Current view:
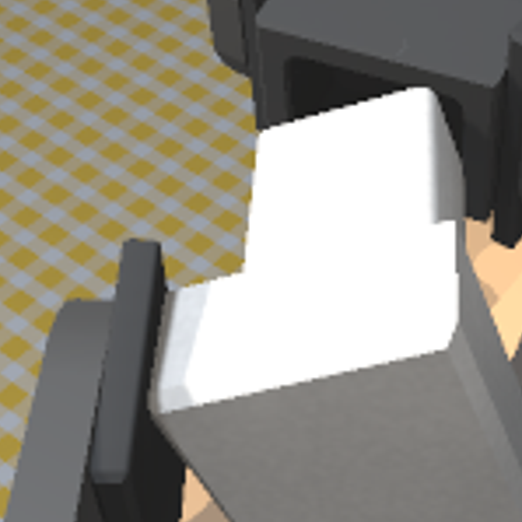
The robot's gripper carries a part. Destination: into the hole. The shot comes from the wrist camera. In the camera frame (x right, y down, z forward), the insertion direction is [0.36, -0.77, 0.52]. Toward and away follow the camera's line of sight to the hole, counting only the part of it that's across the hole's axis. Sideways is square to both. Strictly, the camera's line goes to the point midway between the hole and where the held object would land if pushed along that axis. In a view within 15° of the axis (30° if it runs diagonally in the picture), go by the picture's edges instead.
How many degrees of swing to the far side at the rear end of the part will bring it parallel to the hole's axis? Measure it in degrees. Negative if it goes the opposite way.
13

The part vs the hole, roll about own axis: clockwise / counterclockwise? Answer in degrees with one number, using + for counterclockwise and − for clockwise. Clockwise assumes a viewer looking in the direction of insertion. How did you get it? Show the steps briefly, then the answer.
Across its leading end, its midline runs from (288, 168) to (437, 127)
Matched to the hole, that would run from (282, 146) to (441, 149)
So it's rolled about 20° counterclockwise
Final answer: 20

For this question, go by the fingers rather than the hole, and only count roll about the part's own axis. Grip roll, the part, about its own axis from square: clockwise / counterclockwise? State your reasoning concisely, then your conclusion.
Across its leading end, its midline runs from (288, 168) to (437, 127)
Square in the fingers, that would run from (282, 144) to (440, 151)
So it's rolled about 21° counterclockwise
Final answer: Counterclockwise

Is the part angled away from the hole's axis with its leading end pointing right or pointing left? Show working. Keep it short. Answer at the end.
Leading end at (362, 148)
30 mm back along its center line: (352, 434)
If it were straight, that would be at (196, 430)
The difference has a component of 132.7 px right
At about 14.87 px/mm, that's 132.7 / 14.87 = 8.9 mm
Its rear end leans asin(8.9 / 30) = 17° that way, so its leading end points left
Final answer: Left

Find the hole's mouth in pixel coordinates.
(373, 127)

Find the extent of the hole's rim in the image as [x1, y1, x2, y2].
[285, 56, 463, 196]

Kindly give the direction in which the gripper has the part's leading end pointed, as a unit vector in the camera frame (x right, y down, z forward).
[0.00, -0.78, 0.62]

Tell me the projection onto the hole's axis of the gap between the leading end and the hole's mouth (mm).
2.6 mm

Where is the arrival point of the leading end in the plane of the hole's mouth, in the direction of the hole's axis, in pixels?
(374, 127)
